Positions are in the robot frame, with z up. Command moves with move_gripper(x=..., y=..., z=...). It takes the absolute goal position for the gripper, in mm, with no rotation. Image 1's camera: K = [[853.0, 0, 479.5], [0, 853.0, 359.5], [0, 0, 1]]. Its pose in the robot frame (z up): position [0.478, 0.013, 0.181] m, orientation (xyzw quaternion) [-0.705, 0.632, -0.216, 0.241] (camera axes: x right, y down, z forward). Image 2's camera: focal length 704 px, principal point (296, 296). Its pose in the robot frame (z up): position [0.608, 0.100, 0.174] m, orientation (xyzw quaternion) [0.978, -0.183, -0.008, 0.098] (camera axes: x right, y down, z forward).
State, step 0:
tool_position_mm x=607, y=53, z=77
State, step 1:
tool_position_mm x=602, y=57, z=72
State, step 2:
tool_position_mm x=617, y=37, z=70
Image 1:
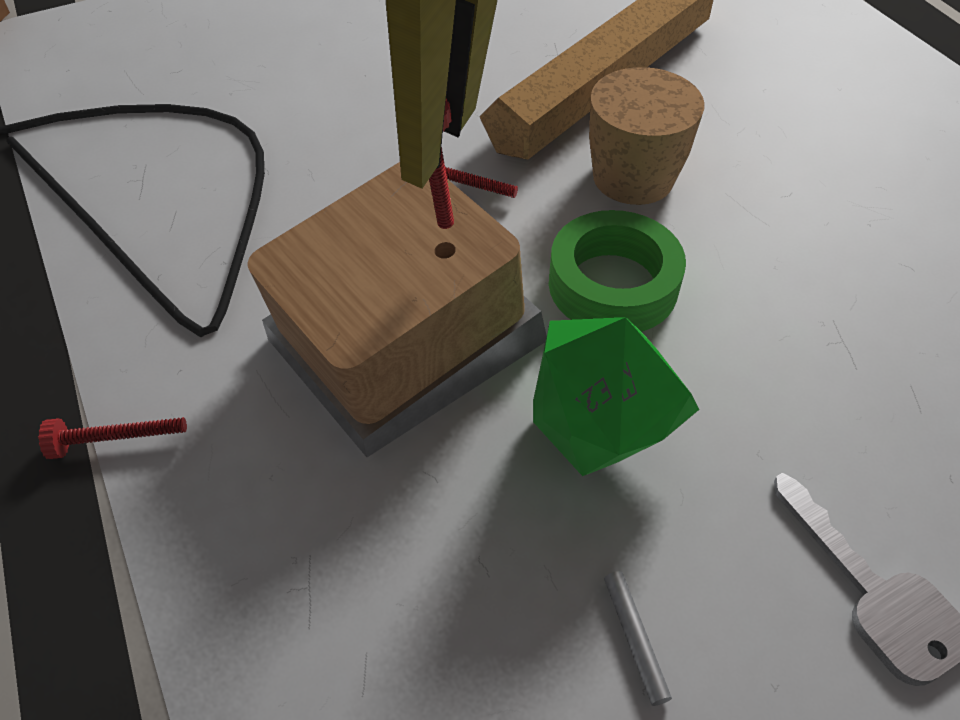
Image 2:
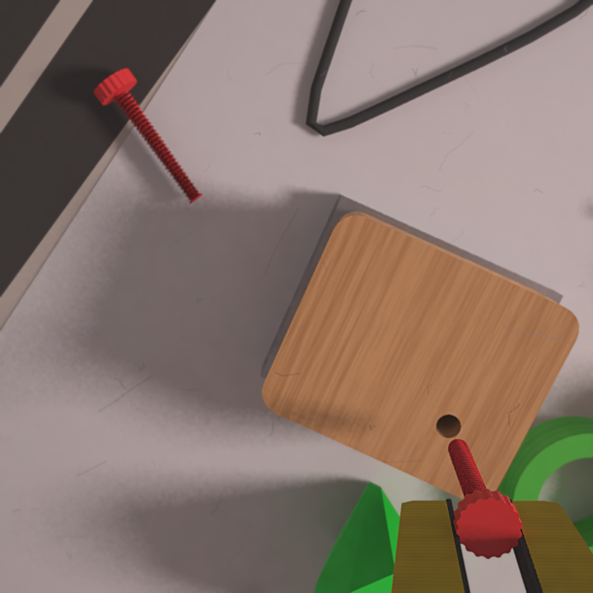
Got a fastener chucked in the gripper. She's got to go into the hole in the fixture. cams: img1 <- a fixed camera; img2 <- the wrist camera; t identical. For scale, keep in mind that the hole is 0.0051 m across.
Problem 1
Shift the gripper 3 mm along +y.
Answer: move_gripper(x=617, y=40, z=70)
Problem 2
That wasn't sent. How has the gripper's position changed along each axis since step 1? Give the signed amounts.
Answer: x=15, y=-20, z=-2
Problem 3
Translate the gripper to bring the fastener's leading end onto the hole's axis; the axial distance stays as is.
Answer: move_gripper(x=617, y=38, z=70)
